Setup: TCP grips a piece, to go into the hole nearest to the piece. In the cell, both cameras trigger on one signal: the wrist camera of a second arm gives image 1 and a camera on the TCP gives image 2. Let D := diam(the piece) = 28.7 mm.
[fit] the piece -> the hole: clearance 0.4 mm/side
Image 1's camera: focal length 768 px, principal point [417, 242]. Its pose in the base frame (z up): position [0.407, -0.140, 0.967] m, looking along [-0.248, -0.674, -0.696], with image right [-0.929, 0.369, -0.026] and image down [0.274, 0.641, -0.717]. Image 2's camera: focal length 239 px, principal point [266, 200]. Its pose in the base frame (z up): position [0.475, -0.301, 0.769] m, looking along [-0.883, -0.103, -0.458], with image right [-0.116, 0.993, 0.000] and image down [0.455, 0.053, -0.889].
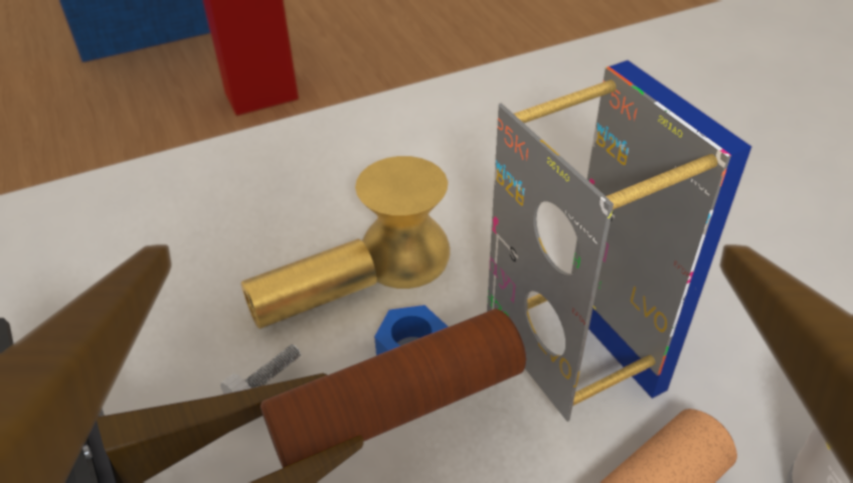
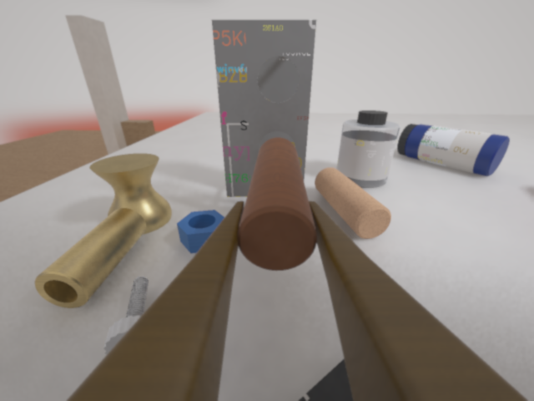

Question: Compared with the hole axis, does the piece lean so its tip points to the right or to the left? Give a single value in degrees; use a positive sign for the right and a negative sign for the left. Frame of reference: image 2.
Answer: 2.5
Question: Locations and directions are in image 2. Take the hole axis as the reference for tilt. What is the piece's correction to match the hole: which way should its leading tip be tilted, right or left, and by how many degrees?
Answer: Left, 2.5 degrees
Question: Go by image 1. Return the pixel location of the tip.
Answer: [509, 339]
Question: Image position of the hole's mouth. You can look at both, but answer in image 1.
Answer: [544, 323]
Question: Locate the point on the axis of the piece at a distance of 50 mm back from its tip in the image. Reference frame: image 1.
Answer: [399, 385]
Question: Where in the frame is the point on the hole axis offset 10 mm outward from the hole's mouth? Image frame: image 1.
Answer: [524, 333]
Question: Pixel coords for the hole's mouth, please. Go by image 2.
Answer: [276, 150]
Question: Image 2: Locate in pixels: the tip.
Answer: [277, 156]
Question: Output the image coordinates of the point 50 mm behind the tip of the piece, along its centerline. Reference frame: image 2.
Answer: [277, 183]
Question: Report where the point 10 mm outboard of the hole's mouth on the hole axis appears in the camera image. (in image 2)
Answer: [277, 153]
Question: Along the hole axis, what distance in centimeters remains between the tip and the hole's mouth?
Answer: 1.72 cm
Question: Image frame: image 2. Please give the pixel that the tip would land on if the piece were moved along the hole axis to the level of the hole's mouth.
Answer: [276, 150]
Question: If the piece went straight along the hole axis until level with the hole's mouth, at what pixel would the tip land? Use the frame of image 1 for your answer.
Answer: [544, 324]
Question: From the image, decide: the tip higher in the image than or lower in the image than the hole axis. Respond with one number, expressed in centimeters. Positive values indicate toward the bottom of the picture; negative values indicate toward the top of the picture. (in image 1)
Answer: 0.01
